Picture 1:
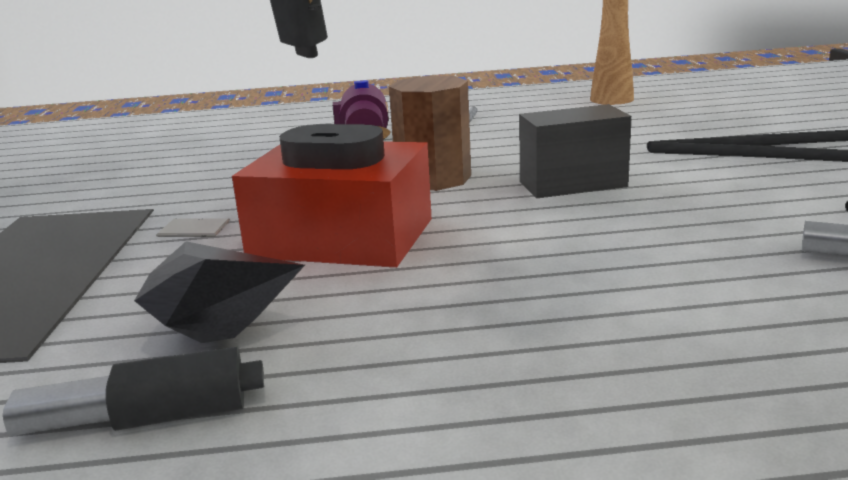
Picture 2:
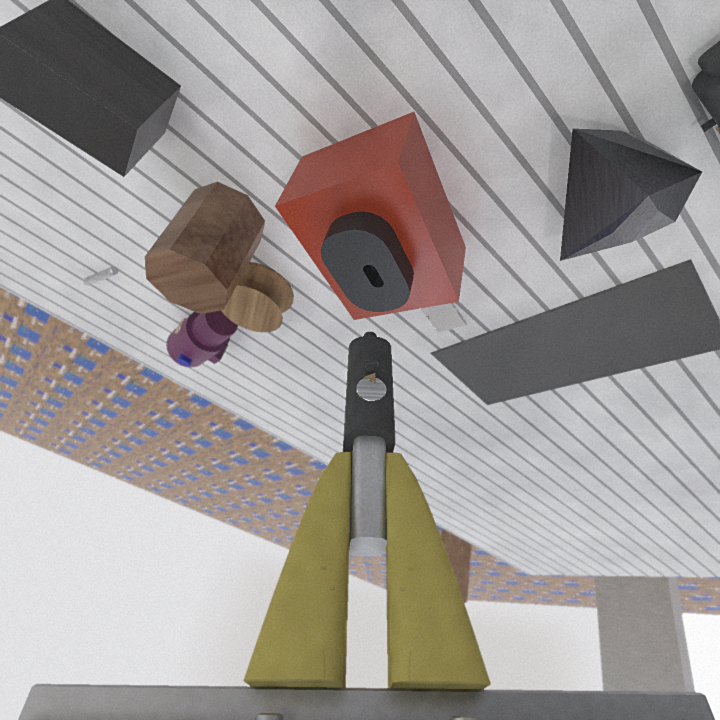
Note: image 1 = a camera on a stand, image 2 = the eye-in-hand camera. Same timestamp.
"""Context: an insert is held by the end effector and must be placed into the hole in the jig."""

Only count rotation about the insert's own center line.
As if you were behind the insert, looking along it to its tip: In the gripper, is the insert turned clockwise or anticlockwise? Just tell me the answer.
Clockwise
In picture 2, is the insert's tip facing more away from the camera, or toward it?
Away
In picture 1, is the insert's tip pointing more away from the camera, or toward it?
Away
